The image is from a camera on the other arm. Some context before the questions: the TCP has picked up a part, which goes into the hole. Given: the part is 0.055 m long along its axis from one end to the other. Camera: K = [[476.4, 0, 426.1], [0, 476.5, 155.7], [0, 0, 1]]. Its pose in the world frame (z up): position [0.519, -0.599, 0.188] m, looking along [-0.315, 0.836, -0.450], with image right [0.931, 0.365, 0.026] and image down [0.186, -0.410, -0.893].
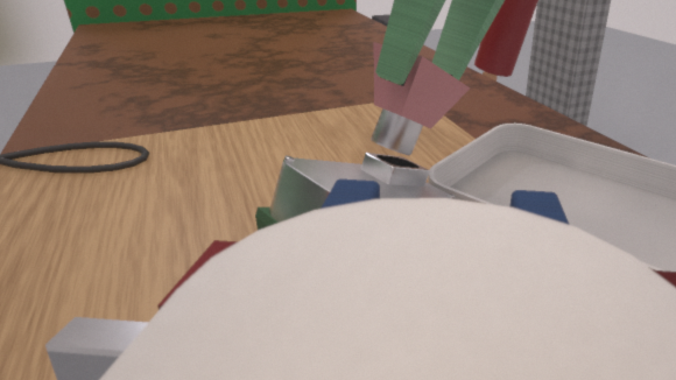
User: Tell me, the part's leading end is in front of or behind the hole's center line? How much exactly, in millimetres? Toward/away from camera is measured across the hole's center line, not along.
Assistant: Unclear from this view: somewhere between 6 mm in front and 11 mm behind. A closer look or another angle would help.
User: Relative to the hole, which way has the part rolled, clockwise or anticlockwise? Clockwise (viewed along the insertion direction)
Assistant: Anticlockwise
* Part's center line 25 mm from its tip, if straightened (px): [402, 109]
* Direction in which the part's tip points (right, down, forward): [-0.38, 0.92, 0.04]
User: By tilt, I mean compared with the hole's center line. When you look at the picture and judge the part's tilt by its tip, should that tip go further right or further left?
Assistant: The tip should go further right.
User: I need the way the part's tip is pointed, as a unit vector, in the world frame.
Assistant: [-0.20, -0.48, -0.85]
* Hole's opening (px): [398, 161]
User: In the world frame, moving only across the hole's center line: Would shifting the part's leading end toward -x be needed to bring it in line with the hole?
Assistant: No
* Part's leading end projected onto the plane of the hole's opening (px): [387, 158]
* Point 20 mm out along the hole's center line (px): [407, 131]
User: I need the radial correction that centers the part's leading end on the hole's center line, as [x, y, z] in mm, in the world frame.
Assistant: [5.9, 3.4, -2.4]
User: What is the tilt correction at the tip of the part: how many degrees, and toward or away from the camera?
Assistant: 6° away from the camera
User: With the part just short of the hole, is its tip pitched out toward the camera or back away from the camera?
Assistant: Out toward the camera
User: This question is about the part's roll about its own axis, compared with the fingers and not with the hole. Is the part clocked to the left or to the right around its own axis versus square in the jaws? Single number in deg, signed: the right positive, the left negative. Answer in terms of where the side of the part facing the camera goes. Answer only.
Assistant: -12
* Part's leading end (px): [390, 148]
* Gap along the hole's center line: 7 mm
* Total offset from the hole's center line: 7 mm
